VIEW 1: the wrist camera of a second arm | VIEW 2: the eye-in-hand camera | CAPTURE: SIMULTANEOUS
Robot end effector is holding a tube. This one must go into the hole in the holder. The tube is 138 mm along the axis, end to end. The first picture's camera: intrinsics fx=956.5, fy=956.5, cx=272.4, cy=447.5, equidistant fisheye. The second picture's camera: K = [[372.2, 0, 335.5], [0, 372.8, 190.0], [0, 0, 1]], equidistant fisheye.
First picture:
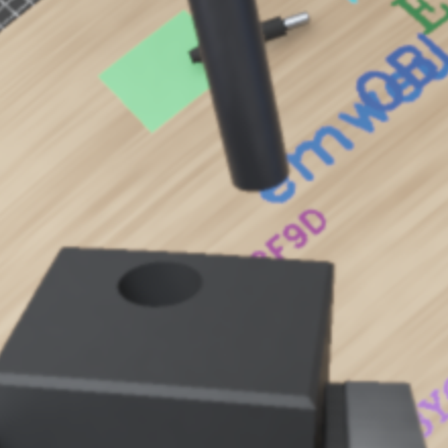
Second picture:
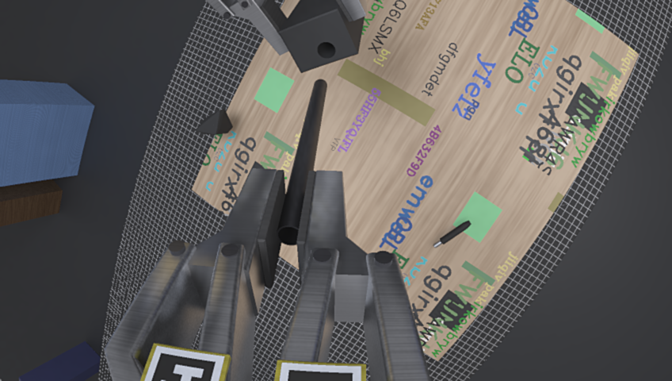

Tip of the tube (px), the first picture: (260, 175)
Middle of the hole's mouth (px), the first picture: (159, 283)
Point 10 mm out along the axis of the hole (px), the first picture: (155, 217)
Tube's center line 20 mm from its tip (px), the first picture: (233, 52)
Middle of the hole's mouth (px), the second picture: (326, 50)
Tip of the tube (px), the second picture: (320, 85)
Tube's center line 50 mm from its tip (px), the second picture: (313, 117)
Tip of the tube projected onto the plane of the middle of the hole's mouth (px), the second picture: (322, 79)
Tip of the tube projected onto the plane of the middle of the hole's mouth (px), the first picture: (260, 223)
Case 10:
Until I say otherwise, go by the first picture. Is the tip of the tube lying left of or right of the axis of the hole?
Right
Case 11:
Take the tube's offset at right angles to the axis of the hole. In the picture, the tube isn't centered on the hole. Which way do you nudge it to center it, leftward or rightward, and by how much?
Leftward, 14.4 mm
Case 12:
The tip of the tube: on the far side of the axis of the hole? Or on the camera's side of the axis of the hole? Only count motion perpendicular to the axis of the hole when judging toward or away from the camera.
Far side
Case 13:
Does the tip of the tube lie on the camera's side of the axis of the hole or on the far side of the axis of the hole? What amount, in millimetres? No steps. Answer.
Far side, 15.7 mm
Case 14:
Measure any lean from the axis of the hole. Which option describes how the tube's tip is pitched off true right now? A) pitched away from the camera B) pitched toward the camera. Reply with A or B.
A
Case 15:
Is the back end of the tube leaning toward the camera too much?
Yes
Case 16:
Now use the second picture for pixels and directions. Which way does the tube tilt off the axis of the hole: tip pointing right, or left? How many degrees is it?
Left, 1 degree
